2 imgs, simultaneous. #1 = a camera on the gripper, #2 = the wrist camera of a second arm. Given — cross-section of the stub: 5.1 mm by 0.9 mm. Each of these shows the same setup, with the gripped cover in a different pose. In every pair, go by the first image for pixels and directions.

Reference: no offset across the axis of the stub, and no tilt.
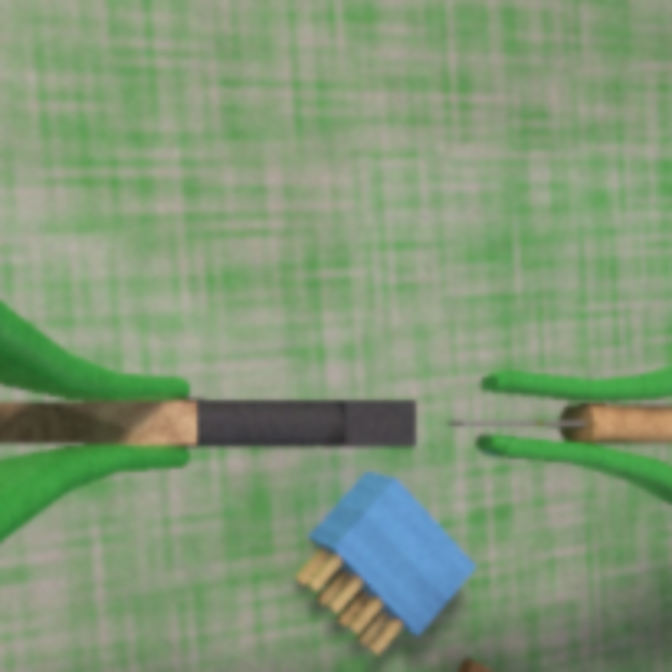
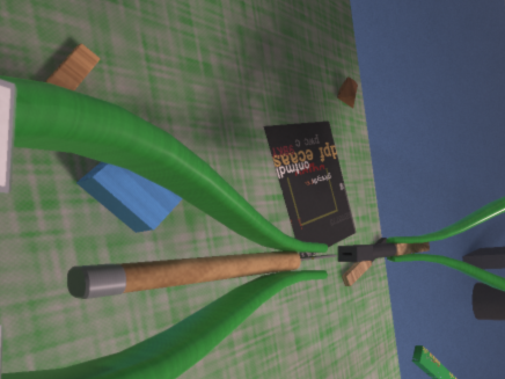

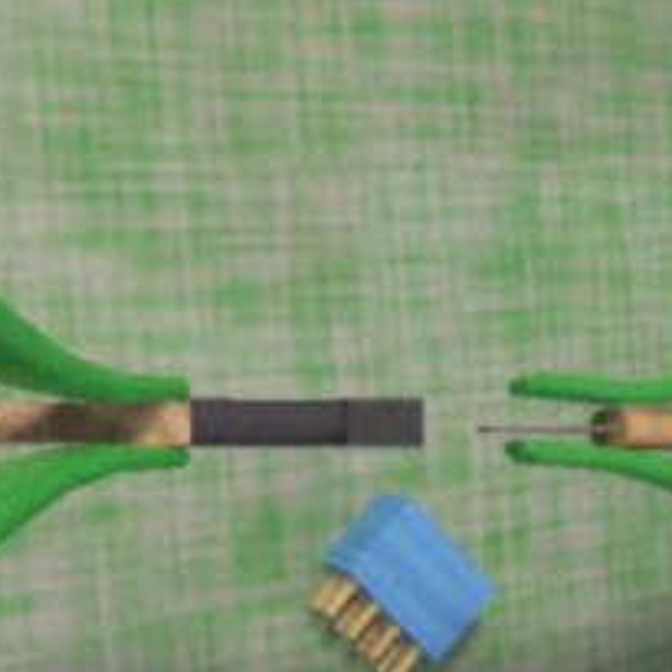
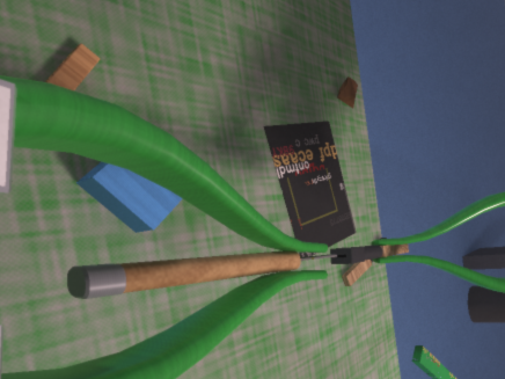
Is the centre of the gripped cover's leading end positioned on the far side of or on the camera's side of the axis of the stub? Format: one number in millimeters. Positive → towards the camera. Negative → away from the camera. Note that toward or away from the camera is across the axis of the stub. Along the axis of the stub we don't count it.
-4.0
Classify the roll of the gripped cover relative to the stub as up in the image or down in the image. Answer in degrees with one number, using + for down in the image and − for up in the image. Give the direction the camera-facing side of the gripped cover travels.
2
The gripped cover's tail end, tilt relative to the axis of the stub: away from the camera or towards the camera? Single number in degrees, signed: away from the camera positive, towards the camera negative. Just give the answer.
8
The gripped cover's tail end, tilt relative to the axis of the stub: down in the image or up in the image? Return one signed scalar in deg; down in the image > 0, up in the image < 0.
0
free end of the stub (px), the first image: [484, 429]
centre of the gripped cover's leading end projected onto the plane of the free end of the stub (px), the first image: [471, 423]

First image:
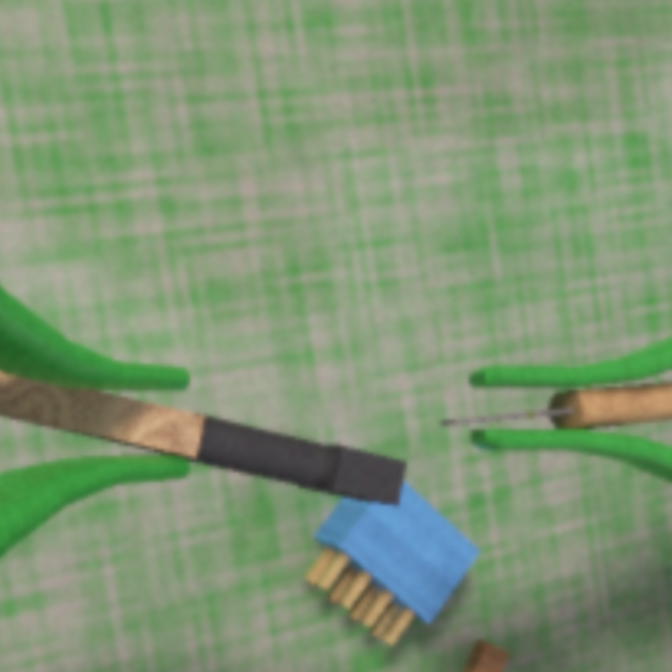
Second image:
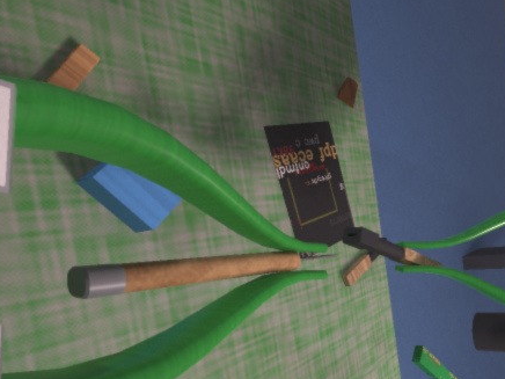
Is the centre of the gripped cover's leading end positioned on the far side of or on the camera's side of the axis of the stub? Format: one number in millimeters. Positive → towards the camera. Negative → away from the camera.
0.2
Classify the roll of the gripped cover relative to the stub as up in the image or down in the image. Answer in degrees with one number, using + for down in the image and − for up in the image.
1
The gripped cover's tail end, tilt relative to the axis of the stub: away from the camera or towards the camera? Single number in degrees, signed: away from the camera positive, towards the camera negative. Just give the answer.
-7
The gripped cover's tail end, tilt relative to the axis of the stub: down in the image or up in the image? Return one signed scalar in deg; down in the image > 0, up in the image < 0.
-17
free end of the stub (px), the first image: [448, 422]
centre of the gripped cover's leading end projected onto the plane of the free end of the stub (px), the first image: [455, 473]

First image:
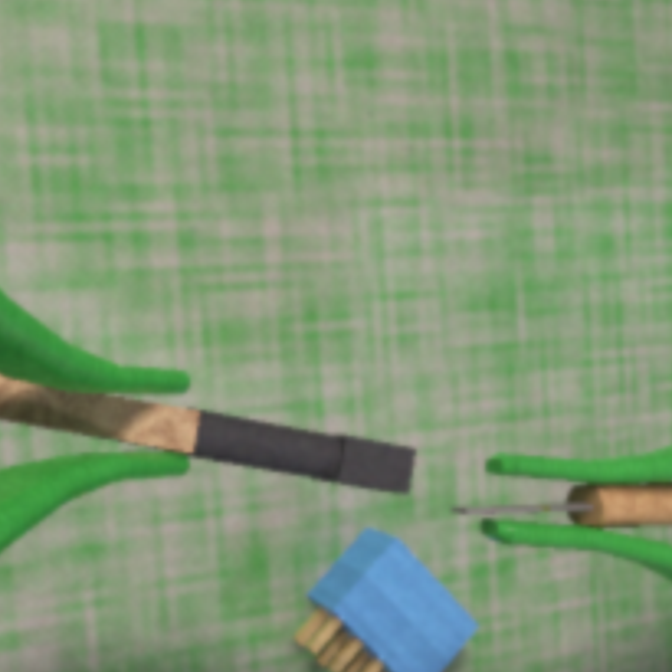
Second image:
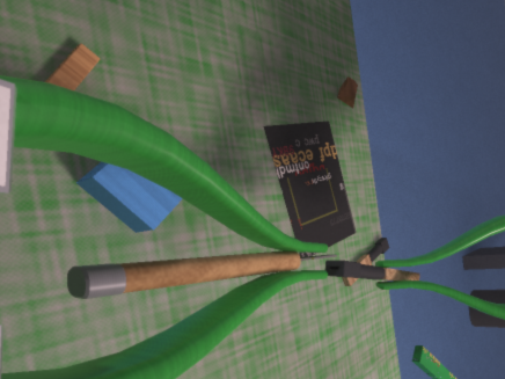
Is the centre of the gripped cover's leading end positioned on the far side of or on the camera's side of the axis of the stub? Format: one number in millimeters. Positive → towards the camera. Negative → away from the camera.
-5.5
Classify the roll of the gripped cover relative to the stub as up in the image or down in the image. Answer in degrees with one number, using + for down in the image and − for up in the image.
0
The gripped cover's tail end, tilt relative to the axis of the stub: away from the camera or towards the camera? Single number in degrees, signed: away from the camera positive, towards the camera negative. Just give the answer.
-1
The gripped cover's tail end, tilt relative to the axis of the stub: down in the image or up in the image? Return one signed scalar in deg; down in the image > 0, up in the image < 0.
-10
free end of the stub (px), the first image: [459, 510]
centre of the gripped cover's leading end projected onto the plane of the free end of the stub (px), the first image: [440, 469]
